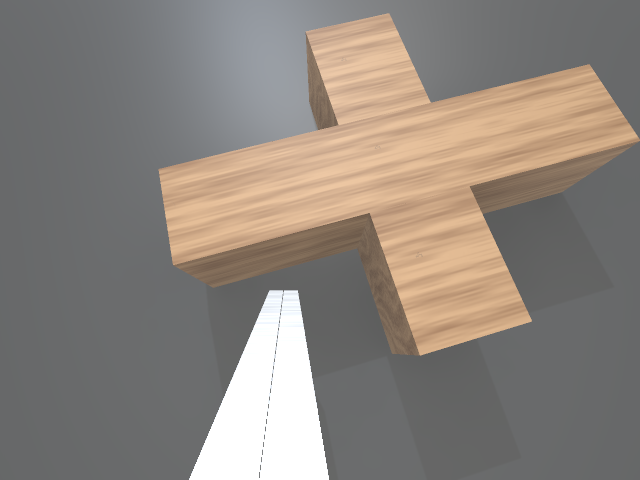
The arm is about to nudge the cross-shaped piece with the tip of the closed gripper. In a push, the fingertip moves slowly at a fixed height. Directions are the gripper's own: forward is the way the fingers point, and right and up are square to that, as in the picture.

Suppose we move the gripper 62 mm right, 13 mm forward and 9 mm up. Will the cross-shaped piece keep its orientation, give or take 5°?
No.

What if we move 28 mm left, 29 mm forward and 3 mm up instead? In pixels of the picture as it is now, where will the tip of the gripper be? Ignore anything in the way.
(209, 235)
